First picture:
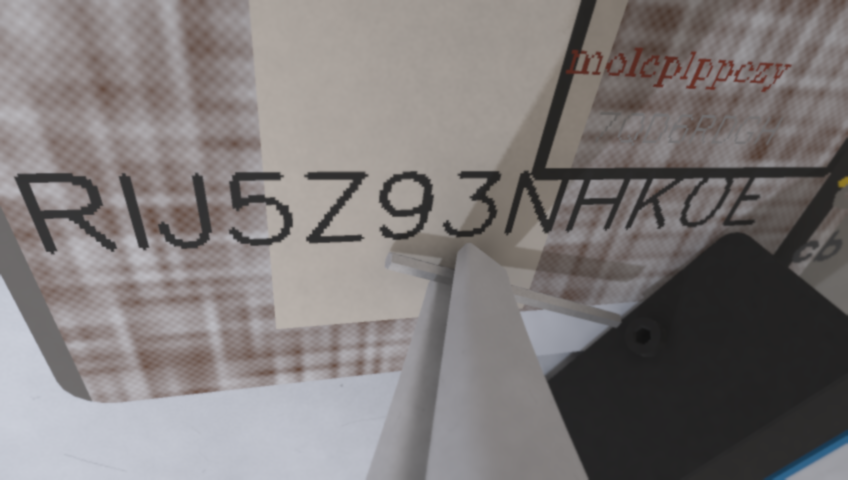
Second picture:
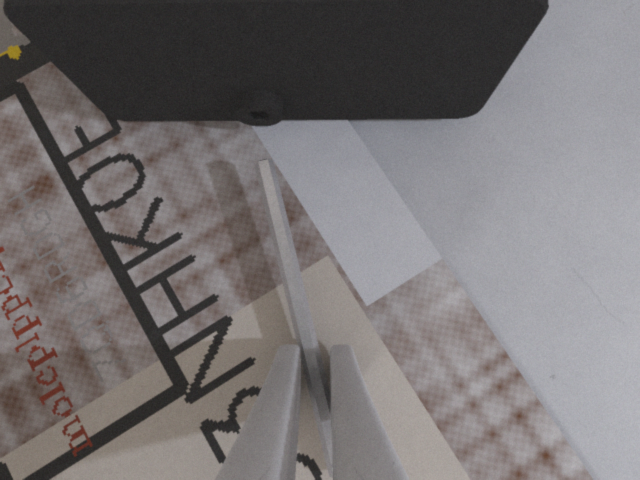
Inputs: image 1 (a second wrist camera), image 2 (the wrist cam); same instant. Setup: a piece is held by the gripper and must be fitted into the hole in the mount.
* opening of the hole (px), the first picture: (642, 335)
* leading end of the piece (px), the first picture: (616, 320)
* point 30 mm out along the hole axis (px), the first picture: (584, 303)
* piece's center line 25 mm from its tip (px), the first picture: (548, 302)
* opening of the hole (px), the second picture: (258, 116)
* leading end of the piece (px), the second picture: (263, 161)
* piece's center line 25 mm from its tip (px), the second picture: (288, 264)
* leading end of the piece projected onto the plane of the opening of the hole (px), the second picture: (264, 121)
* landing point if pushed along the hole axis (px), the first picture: (634, 330)
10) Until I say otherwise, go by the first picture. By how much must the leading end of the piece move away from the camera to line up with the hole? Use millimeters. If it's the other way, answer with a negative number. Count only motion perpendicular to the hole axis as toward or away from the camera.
-3
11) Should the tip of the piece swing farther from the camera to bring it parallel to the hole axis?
yes
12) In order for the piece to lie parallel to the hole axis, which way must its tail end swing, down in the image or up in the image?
up
